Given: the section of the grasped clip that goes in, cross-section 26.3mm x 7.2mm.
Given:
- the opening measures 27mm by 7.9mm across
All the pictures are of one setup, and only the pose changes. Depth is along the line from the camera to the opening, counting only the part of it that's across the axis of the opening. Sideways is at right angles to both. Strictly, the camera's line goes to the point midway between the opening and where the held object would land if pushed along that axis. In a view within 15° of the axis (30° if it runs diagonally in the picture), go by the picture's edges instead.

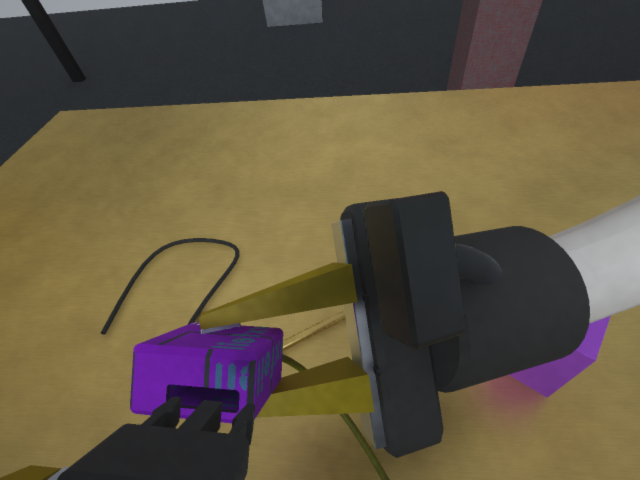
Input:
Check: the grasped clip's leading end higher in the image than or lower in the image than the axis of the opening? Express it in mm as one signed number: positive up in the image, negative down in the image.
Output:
6
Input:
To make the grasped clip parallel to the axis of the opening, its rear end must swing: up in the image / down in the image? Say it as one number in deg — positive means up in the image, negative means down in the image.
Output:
0
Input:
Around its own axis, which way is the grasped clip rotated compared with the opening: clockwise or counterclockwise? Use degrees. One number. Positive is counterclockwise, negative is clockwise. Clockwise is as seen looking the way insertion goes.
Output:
-2
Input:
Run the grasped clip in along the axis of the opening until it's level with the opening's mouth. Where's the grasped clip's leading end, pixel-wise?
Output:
(241, 382)

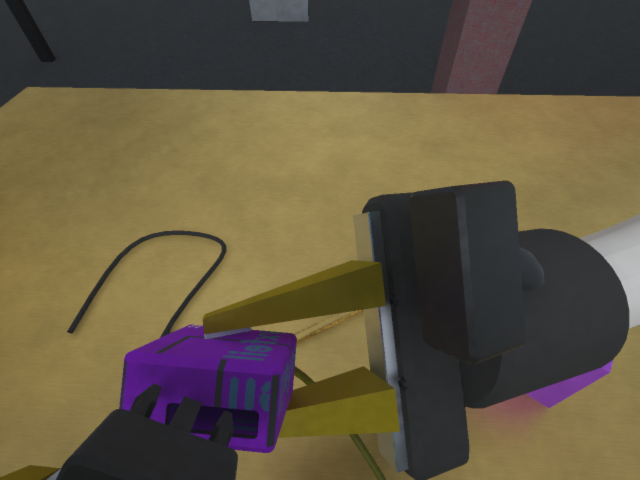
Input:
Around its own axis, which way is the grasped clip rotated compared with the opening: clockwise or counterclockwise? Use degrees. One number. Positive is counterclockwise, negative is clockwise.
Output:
-20
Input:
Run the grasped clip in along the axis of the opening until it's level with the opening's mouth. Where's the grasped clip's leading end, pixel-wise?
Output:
(191, 406)

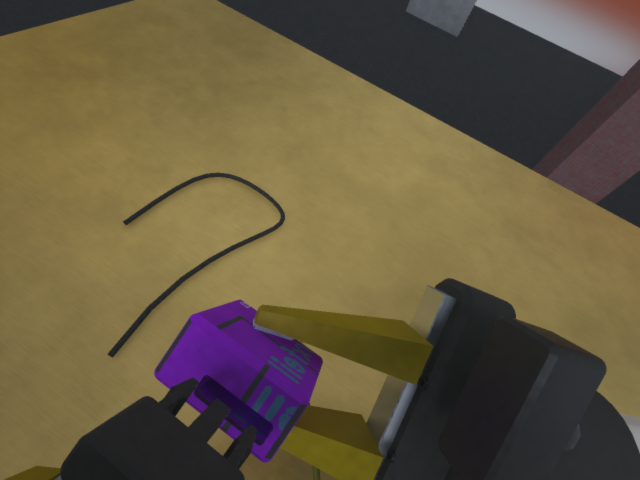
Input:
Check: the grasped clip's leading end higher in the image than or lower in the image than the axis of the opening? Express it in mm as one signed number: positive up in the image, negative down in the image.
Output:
4
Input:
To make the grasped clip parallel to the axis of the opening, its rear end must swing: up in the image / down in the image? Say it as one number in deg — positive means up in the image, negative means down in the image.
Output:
0
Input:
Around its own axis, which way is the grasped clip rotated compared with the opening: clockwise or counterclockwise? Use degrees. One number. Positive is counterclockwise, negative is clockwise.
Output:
-2
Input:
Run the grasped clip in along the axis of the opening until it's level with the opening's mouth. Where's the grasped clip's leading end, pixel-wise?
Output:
(231, 397)

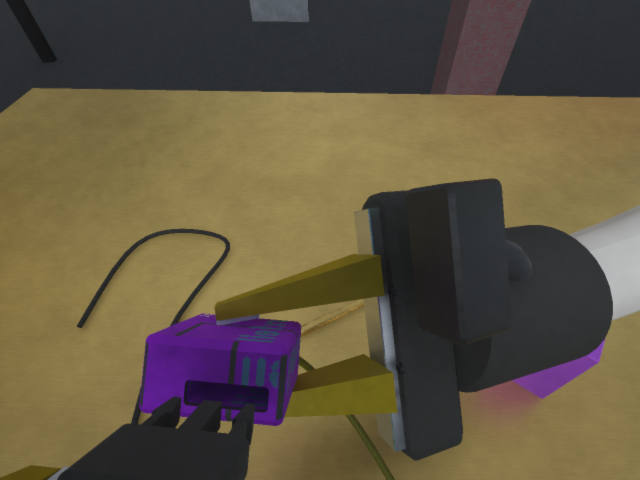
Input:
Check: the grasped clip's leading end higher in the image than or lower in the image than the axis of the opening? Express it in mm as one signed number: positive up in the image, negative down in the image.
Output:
0
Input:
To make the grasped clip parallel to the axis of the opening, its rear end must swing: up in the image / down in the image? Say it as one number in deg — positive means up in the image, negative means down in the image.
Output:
0
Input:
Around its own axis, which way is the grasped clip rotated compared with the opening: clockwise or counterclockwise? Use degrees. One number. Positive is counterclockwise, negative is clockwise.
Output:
0
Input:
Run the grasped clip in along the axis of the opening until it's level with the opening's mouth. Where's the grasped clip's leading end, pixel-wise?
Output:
(226, 396)

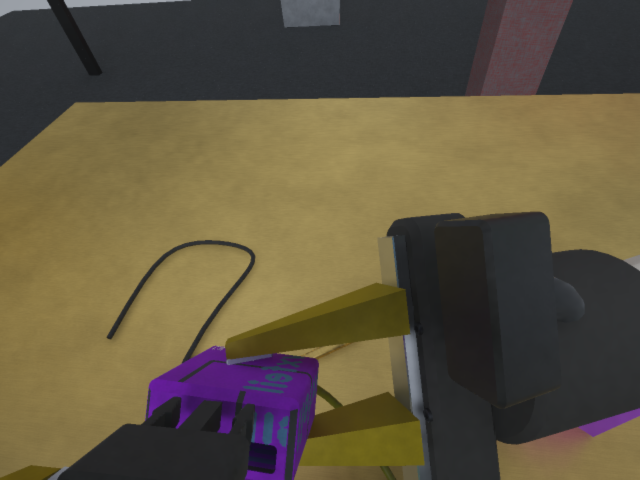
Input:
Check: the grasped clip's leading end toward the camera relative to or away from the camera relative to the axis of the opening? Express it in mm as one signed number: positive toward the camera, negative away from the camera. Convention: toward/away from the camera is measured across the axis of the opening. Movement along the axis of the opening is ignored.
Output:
7
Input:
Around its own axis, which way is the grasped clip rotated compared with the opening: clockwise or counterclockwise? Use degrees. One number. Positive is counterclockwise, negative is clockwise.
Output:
0
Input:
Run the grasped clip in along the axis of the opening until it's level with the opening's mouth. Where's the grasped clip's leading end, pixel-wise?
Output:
(218, 407)

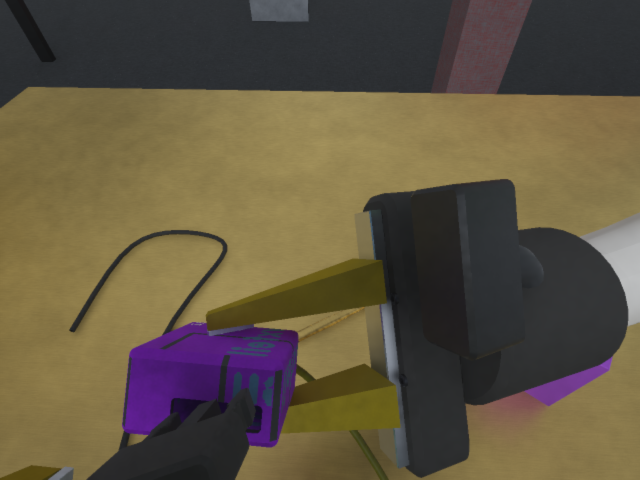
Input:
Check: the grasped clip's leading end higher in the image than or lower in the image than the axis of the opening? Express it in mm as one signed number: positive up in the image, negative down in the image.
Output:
2
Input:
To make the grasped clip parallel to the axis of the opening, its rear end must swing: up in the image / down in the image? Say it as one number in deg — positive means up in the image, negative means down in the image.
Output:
0
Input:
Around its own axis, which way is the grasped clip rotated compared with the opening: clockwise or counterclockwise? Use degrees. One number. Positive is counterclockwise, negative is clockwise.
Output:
24
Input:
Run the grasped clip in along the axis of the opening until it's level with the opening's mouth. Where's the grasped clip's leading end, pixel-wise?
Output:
(216, 408)
